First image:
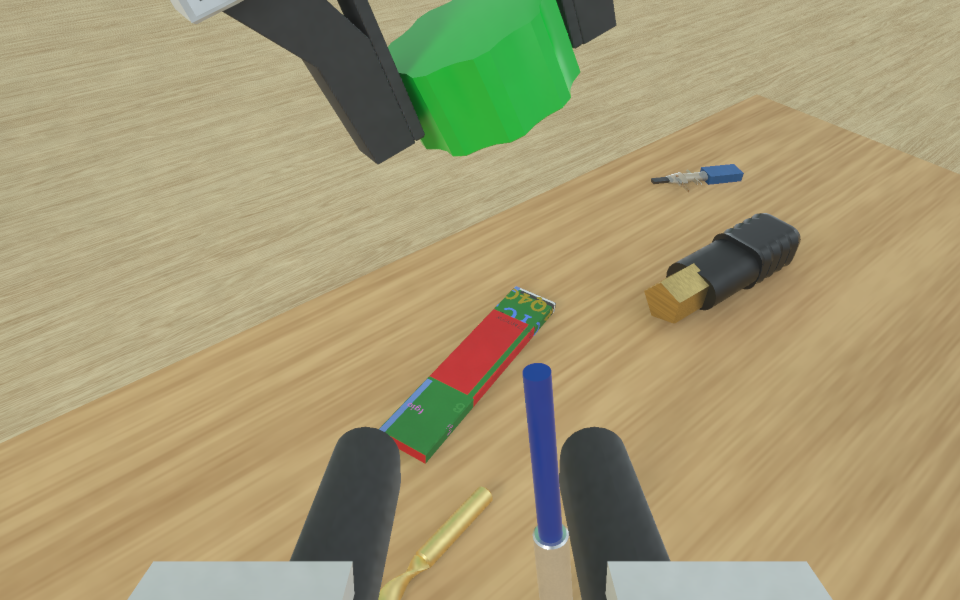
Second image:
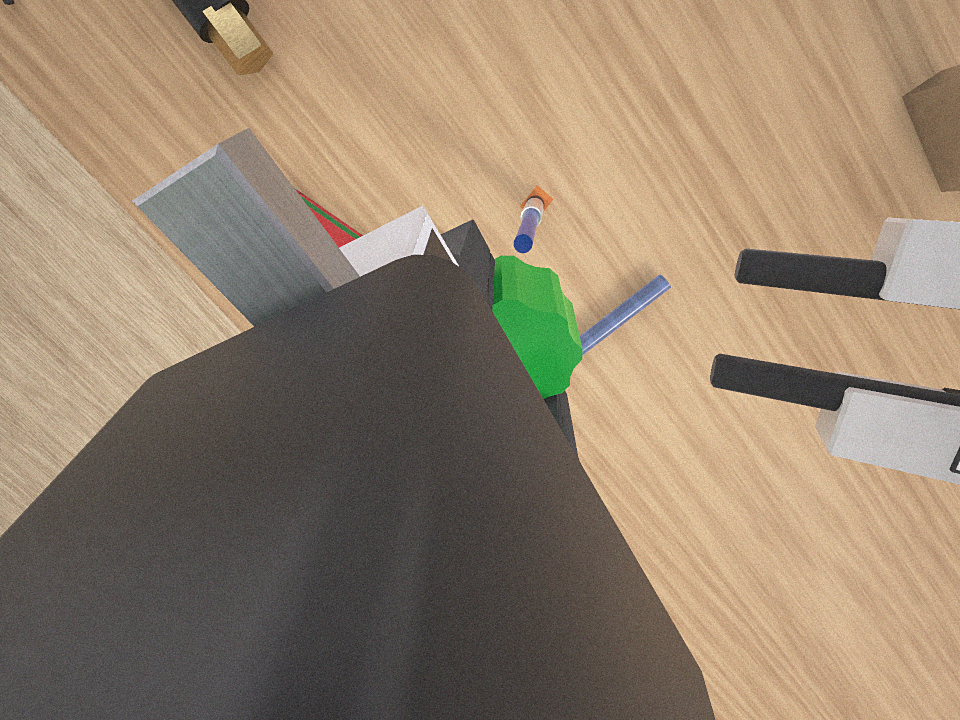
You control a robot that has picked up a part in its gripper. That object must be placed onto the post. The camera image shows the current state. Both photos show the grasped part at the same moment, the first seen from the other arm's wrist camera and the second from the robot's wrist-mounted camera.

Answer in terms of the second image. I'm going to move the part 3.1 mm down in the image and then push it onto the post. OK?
Not yet. That move goes the wrong way. Tilt the part's back end 7 degrees left and 17 degrees up in the image, pivoting on its leading end. Shift the part 3.1 mm up in the image. Then guide it straight on.
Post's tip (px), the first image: (536, 371)
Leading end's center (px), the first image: (498, 103)
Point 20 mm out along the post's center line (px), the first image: (531, 305)
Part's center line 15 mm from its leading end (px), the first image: (467, 34)
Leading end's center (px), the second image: (503, 314)
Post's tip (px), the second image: (523, 243)
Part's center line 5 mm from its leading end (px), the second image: (503, 327)
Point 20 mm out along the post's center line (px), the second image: (519, 256)
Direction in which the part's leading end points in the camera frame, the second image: [0.01, -0.67, 0.74]
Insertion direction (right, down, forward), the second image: [0.14, -0.42, 0.90]
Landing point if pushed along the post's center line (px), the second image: (522, 251)
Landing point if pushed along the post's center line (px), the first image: (524, 372)
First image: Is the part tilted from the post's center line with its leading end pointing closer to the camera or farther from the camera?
Farther
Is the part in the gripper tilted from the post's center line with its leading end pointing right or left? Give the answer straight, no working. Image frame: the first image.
Right
